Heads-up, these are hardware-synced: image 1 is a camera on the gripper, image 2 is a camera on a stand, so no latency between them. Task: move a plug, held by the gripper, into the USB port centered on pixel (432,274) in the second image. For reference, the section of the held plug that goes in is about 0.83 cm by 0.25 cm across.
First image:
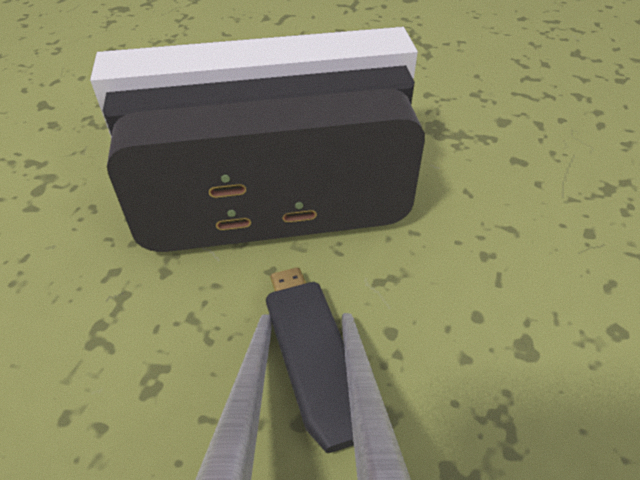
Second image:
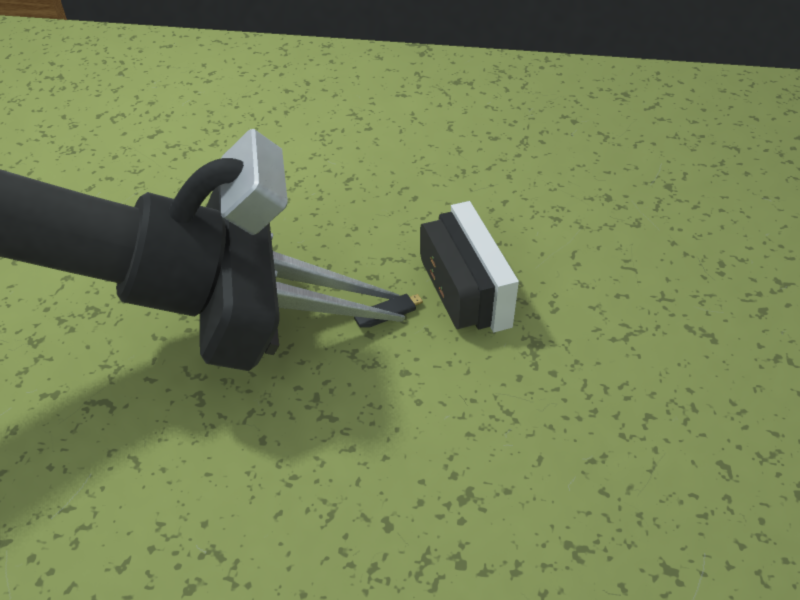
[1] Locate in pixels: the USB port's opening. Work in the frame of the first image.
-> (233, 224)
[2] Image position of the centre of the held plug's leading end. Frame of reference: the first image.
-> (285, 272)
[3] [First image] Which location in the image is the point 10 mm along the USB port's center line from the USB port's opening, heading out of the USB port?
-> (235, 251)
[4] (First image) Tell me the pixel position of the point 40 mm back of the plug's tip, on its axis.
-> (335, 410)
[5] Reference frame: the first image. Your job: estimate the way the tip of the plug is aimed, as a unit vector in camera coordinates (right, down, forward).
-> [-0.31, -0.70, 0.65]
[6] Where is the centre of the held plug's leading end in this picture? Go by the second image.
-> (420, 298)
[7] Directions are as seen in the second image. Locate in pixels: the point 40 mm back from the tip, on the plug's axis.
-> (367, 318)
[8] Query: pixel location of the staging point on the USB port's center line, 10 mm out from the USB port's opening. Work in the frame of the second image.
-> (418, 278)
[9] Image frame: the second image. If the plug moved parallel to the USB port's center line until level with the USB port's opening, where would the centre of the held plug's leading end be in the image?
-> (438, 293)
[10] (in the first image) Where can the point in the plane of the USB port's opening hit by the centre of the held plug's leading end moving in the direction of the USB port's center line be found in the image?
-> (279, 236)
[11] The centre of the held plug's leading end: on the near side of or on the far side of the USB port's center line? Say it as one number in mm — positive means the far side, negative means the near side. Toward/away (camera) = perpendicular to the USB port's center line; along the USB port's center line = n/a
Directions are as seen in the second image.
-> -3.0
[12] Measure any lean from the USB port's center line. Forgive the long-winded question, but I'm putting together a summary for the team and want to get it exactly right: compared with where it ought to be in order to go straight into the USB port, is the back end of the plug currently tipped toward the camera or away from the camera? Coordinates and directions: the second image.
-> Toward
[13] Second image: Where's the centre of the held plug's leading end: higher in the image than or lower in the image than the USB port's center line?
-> Lower
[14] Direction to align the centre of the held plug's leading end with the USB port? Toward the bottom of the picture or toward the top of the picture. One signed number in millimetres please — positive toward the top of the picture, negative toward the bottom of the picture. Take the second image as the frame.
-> 13.6
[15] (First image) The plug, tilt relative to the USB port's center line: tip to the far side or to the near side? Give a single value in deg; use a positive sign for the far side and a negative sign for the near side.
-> 1
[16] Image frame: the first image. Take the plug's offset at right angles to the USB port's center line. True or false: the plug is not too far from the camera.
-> False
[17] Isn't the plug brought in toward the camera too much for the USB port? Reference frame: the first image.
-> No
